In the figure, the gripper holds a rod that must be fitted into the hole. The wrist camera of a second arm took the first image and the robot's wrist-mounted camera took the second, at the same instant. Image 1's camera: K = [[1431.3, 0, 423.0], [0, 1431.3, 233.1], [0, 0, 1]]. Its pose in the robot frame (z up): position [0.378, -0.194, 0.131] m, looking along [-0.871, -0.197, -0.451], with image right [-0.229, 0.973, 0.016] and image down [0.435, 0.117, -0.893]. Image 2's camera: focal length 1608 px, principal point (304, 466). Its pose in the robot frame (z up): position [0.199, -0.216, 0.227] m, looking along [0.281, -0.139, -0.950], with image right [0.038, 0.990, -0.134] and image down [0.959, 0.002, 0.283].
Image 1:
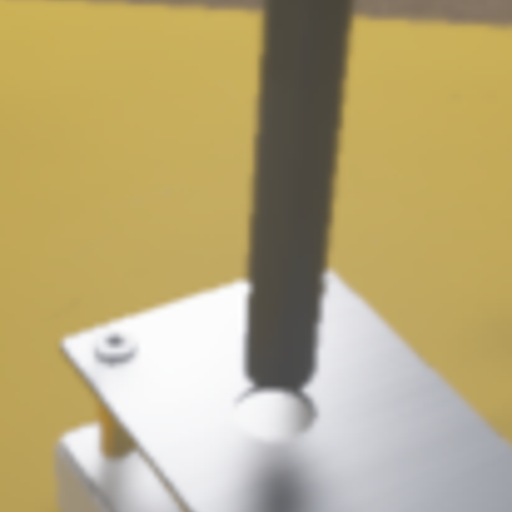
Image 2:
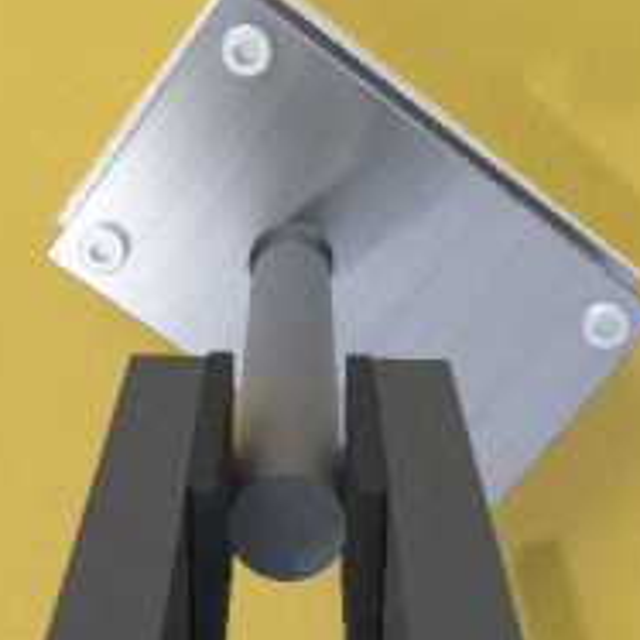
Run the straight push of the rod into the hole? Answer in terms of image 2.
Yes. It's lined up and straight, so push it straight in.
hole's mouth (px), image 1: (275, 410)
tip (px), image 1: (278, 368)
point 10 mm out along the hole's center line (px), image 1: (280, 351)
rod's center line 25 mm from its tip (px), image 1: (292, 205)
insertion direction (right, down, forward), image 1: [-0.12, 0.82, 0.57]
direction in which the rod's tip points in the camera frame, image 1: [-0.12, 0.82, 0.57]
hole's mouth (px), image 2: (291, 264)
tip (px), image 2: (291, 280)
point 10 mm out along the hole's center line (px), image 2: (290, 286)
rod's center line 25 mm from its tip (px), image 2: (290, 344)
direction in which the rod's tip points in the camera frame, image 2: [0.00, -0.38, 0.92]
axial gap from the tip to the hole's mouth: 7.2 mm
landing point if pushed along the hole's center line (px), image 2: (291, 264)
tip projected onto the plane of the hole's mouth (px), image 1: (275, 410)
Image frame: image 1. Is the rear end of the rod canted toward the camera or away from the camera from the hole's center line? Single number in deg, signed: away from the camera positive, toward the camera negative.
0
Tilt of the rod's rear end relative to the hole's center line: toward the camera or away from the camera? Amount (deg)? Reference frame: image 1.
0°
